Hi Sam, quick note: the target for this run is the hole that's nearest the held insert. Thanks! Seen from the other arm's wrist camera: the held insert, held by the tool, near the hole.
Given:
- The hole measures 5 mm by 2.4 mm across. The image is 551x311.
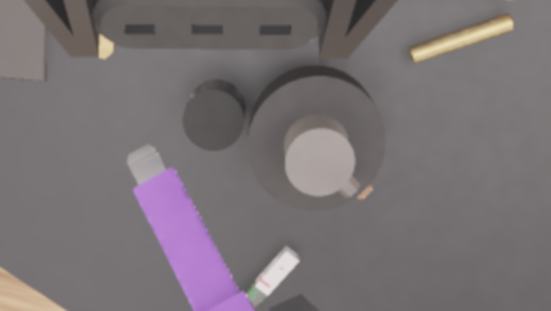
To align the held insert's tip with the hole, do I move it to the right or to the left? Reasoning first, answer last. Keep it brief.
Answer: Tip at [139, 151], hole at [139, 29]
Gap along the axis ≈ 20.5 mm
Pushed straight in, it lands at [144, 41]
Its miss has a component of 5.5 px to the right
Scale that way ≈ 6.23 px/mm
Offset = 5.5 / 6.23 = 0.9 mm
Answer: left
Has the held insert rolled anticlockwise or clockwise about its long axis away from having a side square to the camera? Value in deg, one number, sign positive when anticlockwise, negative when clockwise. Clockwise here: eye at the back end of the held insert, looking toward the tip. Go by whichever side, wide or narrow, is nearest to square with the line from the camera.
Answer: +4
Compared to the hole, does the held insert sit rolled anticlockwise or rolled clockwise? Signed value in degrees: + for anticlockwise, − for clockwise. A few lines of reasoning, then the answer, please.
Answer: Across its tip, its midline runs from [129, 156] to [149, 145]
Matched to the hole, that would run from [129, 155] to [149, 147]
So it's rolled about 14° anticlockwise
Answer: +14
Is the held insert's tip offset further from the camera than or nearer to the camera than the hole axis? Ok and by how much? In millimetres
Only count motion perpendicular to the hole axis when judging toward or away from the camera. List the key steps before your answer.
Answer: Tip at [139, 151], hole at [139, 29]
Gap along the axis ≈ 20.5 mm
Pushed straight in, it lands at [144, 41]
Its miss has a component of 12.1 px further from the camera
Scale that way ≈ 3.97 px/mm
Offset = 12.1 / 3.97 = 3.0 mm
Answer: 3.0 mm further
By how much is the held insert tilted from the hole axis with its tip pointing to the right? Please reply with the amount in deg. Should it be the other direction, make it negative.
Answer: -26
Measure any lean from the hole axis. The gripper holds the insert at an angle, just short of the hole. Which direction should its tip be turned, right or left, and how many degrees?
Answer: Right, 26 degrees
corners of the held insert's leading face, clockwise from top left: [128, 154], [147, 143], [150, 147], [131, 158]
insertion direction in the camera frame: [0.01, -0.93, 0.37]
